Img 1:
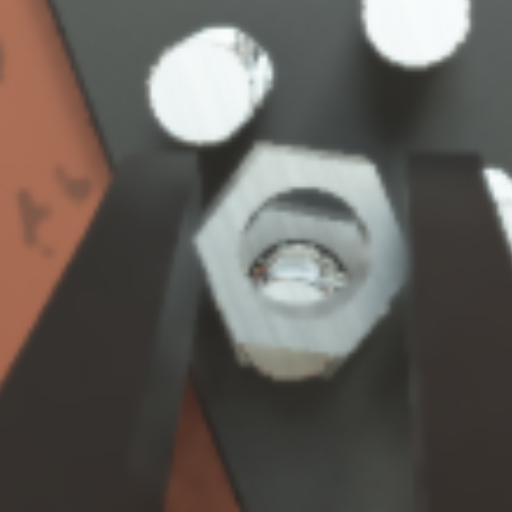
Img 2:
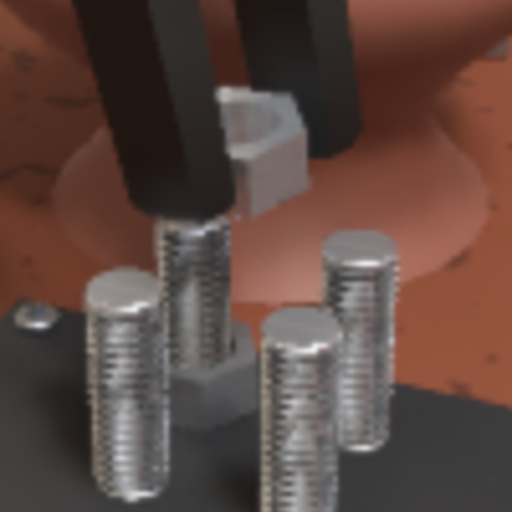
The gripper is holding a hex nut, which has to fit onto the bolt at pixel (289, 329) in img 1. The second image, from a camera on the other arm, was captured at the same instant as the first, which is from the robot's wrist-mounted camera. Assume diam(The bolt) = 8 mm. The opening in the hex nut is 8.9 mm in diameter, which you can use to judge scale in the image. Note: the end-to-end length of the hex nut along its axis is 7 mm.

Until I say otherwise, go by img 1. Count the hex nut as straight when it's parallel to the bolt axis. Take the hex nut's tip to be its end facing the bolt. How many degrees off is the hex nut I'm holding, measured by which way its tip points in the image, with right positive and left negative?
-6°

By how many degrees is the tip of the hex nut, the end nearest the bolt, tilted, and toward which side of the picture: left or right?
6° to the left

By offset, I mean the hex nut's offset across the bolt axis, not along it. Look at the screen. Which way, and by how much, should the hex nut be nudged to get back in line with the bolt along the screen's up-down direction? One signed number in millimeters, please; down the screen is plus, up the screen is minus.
+7.4 mm

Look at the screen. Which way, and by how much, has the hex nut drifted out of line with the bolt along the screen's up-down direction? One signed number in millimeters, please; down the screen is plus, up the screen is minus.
-7.4 mm

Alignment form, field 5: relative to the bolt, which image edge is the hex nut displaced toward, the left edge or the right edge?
Right edge

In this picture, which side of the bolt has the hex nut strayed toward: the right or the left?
It has strayed toward the right.
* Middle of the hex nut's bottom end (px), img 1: [298, 240]
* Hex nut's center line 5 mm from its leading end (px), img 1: [303, 250]
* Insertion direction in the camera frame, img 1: [0.01, -0.13, 0.99]
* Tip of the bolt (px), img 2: [193, 213]
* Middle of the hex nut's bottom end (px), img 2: [239, 181]
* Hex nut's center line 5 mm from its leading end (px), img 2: [235, 138]
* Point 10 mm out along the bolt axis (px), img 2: [191, 127]
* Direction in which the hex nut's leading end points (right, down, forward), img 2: [0.06, 0.84, 0.54]
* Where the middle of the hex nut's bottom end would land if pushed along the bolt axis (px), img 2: [239, 240]
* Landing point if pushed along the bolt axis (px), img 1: [301, 228]

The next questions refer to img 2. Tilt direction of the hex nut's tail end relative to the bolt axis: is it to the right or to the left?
Left
